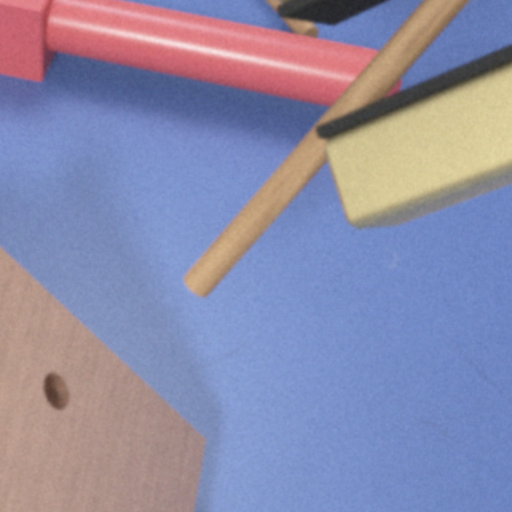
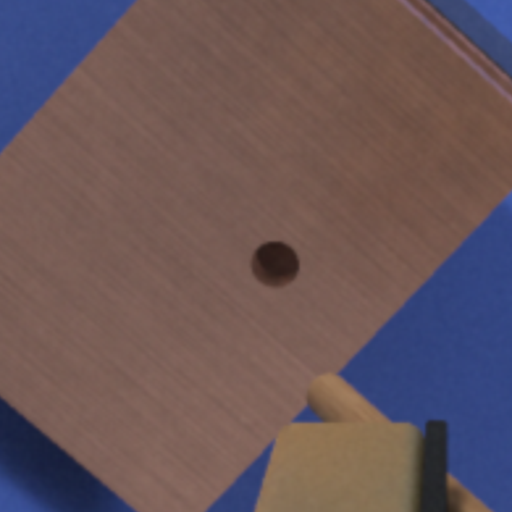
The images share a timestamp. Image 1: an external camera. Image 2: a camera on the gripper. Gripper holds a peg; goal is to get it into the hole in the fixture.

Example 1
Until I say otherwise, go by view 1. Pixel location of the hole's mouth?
(56, 391)
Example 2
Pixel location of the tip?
(195, 285)
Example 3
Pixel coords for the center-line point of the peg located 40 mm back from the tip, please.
(390, 63)
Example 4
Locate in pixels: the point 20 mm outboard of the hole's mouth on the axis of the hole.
(170, 352)
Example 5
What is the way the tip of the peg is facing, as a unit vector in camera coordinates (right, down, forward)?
[-0.56, 0.67, 0.49]
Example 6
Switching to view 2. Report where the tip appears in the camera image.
(326, 394)
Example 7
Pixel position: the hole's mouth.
(275, 264)
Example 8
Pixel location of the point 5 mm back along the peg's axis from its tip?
(345, 411)
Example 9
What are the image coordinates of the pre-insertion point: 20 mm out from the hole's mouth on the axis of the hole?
(250, 324)
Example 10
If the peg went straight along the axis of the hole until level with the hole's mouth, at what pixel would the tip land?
(345, 316)
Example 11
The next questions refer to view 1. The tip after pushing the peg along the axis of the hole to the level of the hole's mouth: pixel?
(66, 333)
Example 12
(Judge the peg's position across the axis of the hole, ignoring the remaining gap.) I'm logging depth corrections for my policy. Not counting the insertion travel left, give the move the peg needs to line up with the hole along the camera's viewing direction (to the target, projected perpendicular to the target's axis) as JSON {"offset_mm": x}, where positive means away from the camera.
{"offset_mm": -6.8}
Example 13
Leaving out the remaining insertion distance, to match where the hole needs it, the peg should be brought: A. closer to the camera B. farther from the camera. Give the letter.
A
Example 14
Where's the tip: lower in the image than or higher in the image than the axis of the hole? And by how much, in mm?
higher, 7.2 mm
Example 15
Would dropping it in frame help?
Yes
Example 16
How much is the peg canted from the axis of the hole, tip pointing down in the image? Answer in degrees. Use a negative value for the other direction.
+25
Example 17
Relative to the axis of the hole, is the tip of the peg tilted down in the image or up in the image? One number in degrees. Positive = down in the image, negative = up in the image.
+25
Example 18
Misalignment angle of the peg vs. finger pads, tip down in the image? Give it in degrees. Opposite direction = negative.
+25
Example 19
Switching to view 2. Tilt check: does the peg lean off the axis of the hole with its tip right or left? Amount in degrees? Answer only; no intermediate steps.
left, 24 degrees
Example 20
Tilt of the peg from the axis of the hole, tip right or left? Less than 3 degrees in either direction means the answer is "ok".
left
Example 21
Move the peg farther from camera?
No
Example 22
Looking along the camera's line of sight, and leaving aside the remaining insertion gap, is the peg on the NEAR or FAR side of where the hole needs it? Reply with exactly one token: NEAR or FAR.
FAR
